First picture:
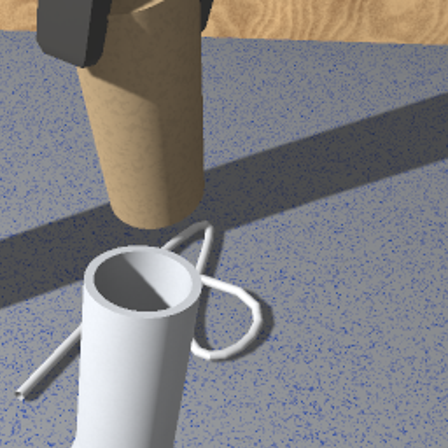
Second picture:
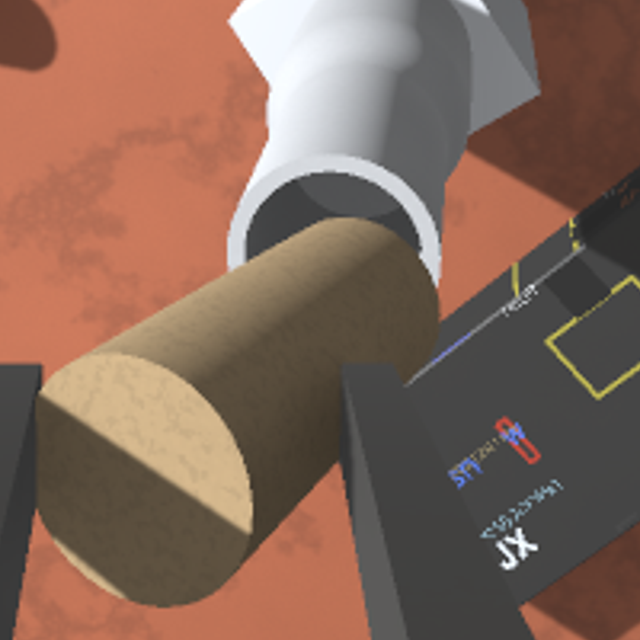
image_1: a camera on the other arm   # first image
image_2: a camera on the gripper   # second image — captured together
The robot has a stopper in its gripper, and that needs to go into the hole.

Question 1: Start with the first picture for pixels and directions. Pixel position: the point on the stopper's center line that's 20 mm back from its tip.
(144,105)
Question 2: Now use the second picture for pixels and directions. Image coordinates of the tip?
(356,303)
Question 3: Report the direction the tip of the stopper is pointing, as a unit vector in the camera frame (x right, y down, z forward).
[0.48, -0.17, 0.86]
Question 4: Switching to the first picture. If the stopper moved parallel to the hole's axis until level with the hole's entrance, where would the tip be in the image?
(147,268)
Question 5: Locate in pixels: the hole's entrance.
(142,280)
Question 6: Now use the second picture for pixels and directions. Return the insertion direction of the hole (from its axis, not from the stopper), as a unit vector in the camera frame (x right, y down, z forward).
[0.17, -0.21, 0.96]
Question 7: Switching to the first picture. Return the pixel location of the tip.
(156,191)
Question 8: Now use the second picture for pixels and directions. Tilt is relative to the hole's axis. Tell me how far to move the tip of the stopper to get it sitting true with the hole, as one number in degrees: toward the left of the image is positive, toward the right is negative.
19°
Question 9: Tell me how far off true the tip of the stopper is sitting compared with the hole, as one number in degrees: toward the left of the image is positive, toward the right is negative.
-19°
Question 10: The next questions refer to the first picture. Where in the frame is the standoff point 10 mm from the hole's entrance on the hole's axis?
(147,238)
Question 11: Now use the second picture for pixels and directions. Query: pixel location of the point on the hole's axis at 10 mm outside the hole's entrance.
(324,289)
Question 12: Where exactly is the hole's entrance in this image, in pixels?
(332,257)
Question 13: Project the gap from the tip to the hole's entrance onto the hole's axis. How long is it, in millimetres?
18 mm
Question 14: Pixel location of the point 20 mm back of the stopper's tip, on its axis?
(271,371)
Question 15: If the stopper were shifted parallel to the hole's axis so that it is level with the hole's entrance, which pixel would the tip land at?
(367,246)
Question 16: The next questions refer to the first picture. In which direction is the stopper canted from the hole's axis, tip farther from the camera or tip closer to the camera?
Farther
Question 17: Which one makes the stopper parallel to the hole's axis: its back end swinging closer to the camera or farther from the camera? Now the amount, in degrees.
16 deg farther
